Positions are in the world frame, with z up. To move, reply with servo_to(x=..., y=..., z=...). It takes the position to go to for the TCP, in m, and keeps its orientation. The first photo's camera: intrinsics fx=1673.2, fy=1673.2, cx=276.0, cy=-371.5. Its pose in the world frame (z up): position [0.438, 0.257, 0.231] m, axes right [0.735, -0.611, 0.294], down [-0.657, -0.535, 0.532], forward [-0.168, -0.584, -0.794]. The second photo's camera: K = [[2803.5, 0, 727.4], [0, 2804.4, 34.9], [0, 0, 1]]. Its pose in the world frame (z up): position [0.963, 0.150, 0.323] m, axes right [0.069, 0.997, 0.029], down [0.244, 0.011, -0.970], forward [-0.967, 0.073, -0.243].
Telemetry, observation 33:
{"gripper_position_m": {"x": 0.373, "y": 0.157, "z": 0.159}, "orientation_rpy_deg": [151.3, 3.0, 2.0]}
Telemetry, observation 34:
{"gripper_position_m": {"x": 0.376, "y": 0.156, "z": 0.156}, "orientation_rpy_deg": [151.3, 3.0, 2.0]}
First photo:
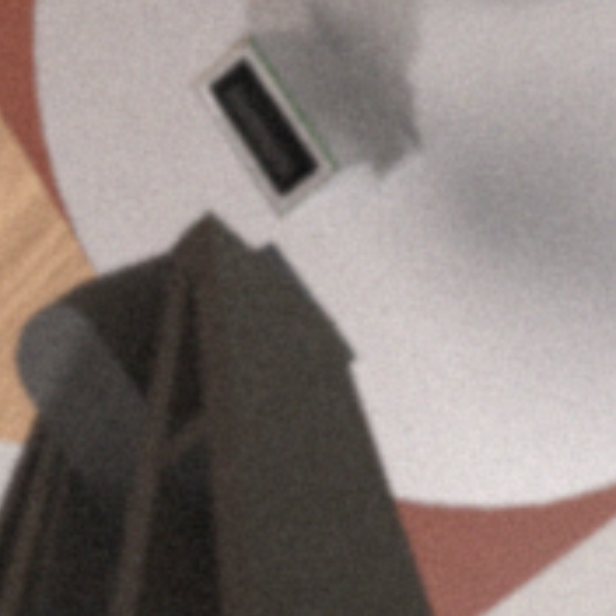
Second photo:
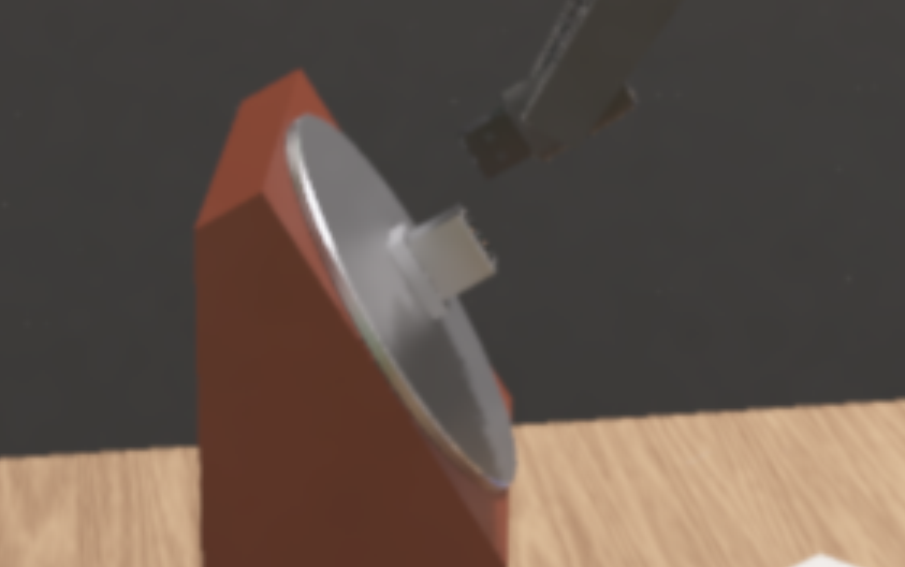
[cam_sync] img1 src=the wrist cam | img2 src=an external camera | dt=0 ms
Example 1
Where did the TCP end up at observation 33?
{"x": 0.373, "y": 0.157, "z": 0.159}

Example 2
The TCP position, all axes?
{"x": 0.376, "y": 0.156, "z": 0.156}

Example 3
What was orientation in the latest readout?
[151.3, 3.0, 2.0]
